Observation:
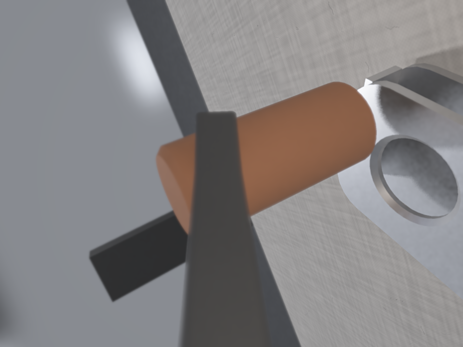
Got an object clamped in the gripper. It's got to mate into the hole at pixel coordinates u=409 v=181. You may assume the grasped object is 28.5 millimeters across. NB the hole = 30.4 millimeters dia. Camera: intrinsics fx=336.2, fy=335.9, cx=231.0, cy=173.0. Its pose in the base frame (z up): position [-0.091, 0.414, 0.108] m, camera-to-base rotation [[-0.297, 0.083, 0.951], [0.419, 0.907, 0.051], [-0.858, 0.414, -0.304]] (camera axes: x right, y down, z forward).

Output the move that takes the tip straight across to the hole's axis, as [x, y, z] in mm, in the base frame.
[-3.9, 27.6, 0.0]
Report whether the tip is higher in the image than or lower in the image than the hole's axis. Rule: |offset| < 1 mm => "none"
higher
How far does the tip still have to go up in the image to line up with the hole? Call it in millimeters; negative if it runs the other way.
-27.8
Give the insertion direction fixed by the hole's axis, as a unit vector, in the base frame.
[0.00, 0.00, -1.00]
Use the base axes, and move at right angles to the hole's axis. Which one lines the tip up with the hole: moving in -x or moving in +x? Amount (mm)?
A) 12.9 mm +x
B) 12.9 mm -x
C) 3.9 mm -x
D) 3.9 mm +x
C
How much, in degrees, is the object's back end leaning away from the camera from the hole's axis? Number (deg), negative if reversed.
-3
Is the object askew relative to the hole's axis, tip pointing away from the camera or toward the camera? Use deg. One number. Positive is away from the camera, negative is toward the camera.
3
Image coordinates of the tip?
(346, 121)
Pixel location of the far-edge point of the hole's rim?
(381, 191)
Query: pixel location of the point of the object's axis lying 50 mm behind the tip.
(217, 177)
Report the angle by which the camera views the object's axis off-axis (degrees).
50°
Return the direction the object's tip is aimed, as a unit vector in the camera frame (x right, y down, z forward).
[0.86, -0.38, 0.34]
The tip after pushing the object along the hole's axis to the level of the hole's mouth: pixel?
(369, 110)
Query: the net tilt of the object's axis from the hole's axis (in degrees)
3°
